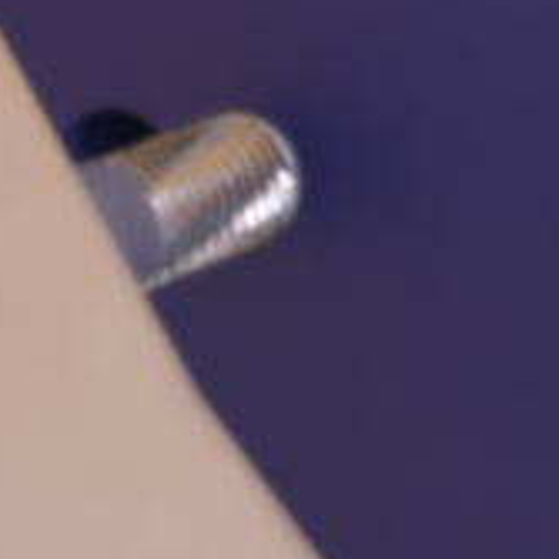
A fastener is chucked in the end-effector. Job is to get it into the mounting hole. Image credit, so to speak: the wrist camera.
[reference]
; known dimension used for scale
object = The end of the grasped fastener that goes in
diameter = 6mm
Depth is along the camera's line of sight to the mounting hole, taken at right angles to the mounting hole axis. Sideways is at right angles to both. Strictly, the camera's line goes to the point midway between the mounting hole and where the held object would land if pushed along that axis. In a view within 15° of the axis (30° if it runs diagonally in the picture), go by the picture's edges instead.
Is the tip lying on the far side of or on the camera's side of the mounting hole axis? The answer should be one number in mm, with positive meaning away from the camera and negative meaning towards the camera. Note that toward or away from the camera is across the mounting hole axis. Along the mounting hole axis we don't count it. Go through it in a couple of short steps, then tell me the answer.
Tip at (246, 176), mounting hole at (118, 184)
Gap along the axis ≈ 1.9 mm
Pushed straight in, it lands at (268, 168)
Its miss has a component of 145.4 px towards the camera
Scale that way ≈ 17.37 px/mm
Offset = 145.4 / 17.37 = 8.4 mm
=> -8.4
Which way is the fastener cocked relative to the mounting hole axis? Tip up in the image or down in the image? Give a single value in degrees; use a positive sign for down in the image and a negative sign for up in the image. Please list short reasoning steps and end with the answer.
Tip at (246, 176)
10 mm back along its center line: (120, 224)
If it were straight, that would be at (121, 228)
The difference has a component of 4.0 px up in the image
At about 23.91 px/mm, that's 4.0 / 23.91 = 0.2 mm
Its tail end leans asin(0.2 / 10) = 1° that way, so its tip points down in the image
=> 1
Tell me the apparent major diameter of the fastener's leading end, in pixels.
129
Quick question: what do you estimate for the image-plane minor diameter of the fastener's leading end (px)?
104
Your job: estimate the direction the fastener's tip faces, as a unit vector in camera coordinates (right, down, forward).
[0.55, -0.08, 0.83]
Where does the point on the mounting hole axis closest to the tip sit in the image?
(95, 192)
